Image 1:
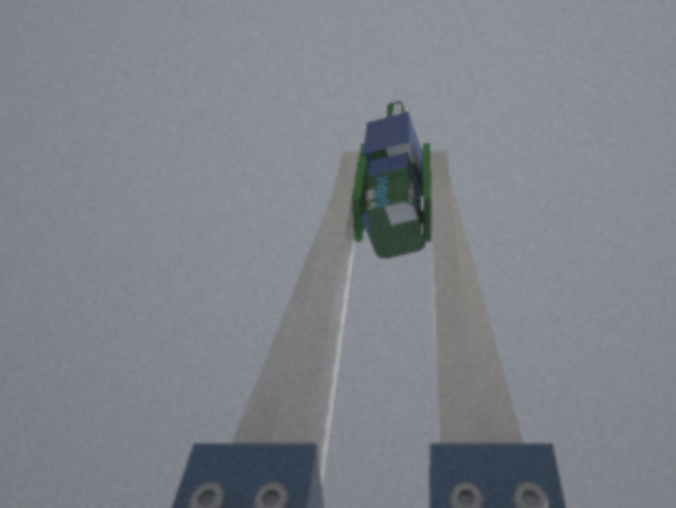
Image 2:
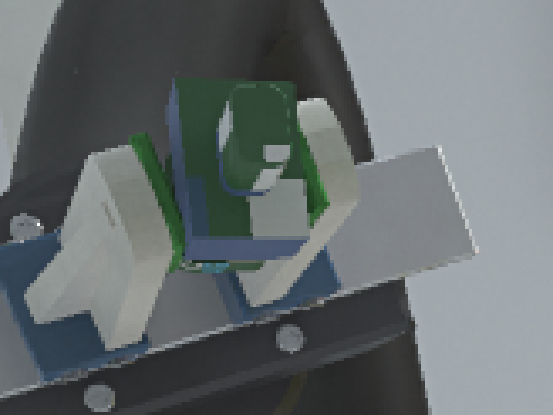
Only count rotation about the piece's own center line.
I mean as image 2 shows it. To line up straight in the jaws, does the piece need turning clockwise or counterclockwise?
Counterclockwise
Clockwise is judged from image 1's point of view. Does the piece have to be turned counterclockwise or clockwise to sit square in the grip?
Clockwise
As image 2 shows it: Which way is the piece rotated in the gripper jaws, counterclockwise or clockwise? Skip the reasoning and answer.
Clockwise
